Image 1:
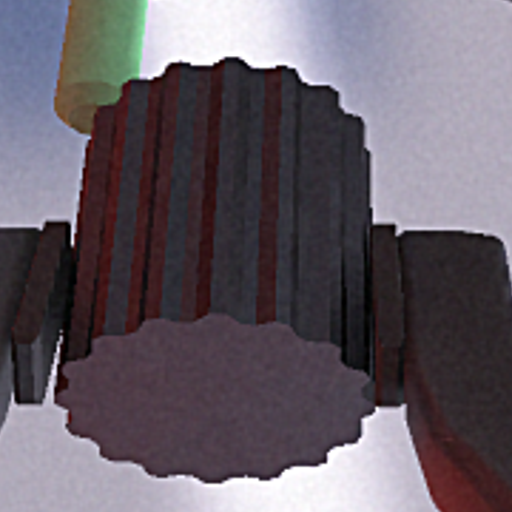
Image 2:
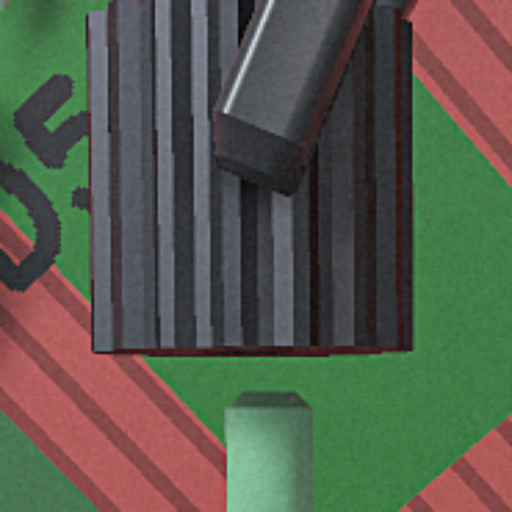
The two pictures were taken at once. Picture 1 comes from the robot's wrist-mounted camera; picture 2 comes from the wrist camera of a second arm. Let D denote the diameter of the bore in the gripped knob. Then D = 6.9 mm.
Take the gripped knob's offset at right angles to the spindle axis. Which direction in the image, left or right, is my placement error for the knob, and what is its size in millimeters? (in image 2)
Left, 1.2 mm

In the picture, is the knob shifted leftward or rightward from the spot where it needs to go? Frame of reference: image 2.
It's shifted leftward.

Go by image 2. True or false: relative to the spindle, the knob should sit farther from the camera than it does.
True

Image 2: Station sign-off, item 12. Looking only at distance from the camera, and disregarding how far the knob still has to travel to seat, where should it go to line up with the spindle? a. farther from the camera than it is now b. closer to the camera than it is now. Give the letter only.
a

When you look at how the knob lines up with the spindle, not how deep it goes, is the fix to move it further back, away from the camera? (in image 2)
Yes
